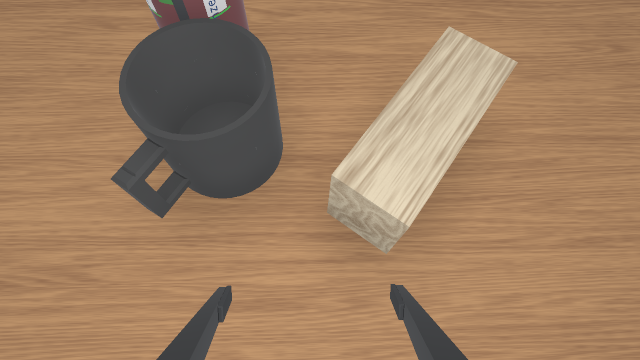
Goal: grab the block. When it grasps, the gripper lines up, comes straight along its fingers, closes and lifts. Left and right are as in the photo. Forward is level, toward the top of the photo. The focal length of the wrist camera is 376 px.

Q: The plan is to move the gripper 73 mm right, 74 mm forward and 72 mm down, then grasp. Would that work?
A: No.
